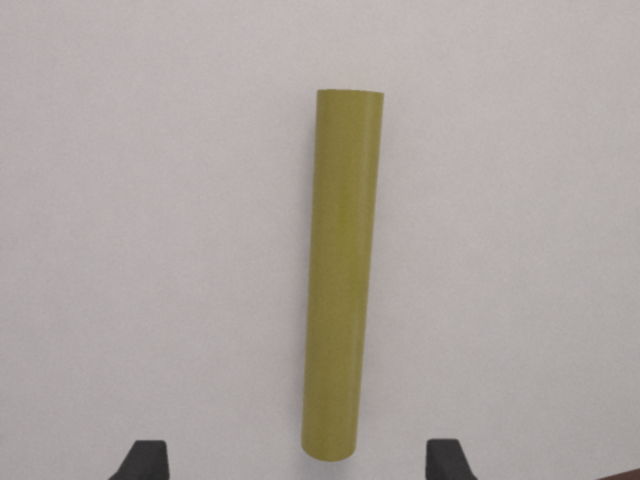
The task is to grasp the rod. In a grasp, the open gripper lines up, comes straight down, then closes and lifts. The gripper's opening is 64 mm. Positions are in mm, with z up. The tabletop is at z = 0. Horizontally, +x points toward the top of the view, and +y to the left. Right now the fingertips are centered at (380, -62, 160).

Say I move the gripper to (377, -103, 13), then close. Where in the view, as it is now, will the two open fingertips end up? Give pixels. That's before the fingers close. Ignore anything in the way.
(330, 281) and (446, 280)

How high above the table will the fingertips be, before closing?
13 mm

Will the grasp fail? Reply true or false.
true

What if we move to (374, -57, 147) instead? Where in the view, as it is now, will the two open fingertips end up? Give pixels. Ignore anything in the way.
(169, 447) and (398, 446)

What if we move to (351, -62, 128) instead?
(206, 468) and (400, 467)

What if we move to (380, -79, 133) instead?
(254, 398) and (465, 397)

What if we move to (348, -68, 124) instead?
(230, 467) and (418, 466)

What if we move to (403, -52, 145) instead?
(146, 347) and (383, 345)
